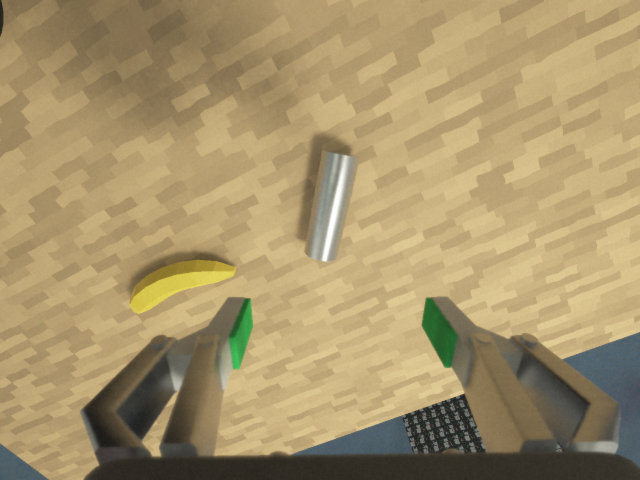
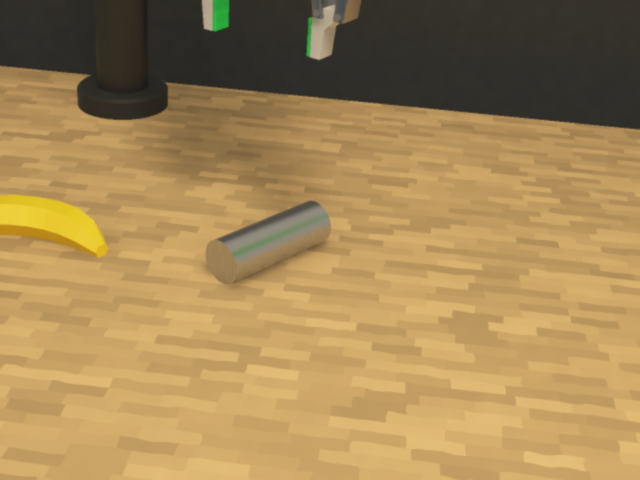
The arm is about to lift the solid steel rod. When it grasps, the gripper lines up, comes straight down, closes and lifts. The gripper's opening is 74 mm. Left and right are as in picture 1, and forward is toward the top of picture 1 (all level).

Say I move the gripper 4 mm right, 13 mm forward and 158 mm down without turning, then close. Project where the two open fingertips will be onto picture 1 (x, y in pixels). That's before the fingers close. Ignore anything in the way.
(290, 200) and (368, 200)

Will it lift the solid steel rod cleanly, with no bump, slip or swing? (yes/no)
yes
